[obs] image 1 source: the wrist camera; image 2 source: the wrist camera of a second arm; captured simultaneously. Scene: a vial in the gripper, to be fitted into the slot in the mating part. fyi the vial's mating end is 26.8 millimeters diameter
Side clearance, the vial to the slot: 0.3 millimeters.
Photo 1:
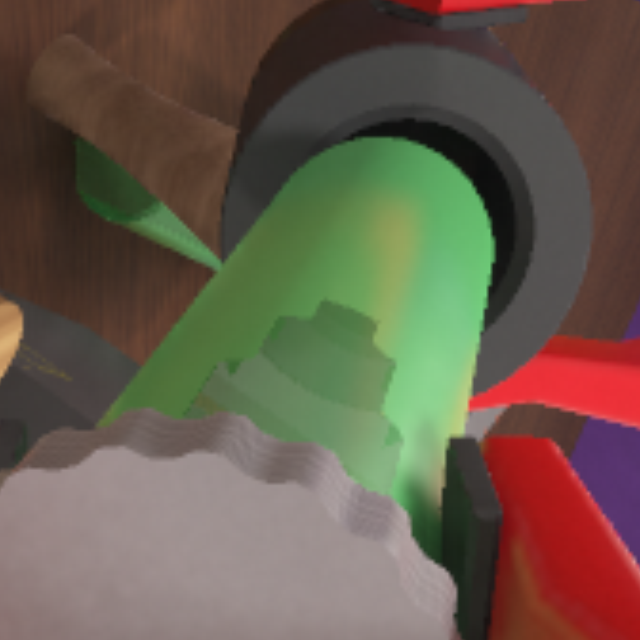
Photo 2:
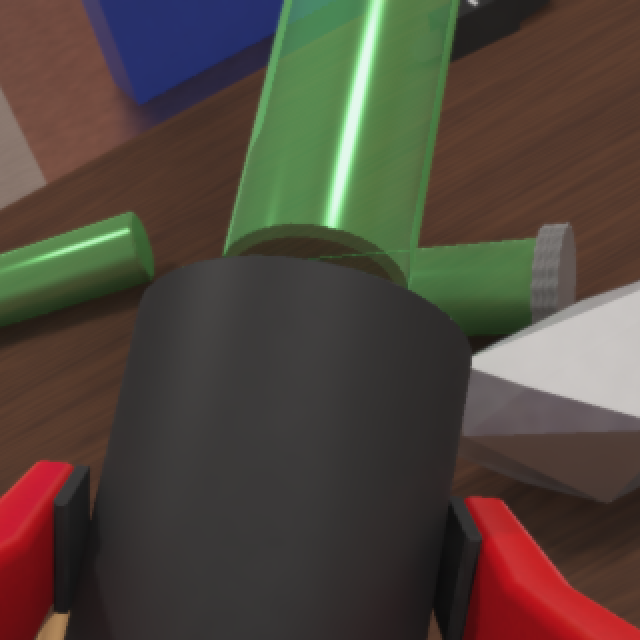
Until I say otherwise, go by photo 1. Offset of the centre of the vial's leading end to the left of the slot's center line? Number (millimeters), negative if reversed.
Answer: +3.5

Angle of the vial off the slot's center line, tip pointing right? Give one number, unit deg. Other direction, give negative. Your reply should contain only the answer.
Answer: +7

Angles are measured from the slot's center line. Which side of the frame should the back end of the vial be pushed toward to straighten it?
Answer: Right

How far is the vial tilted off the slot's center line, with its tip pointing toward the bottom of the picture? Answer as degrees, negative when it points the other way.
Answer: +1

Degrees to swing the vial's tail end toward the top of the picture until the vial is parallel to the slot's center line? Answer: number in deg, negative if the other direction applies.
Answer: -1
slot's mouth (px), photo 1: (403, 236)
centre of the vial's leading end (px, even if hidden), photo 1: (377, 252)
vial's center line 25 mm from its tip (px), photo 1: (355, 302)
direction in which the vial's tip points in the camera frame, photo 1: [0.21, -0.40, 0.89]
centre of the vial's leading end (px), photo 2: (311, 293)
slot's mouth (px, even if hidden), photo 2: (302, 342)
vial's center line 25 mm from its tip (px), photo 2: (341, 150)
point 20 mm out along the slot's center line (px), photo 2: (327, 209)
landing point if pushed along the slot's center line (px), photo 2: (299, 353)
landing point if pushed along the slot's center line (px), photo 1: (374, 235)
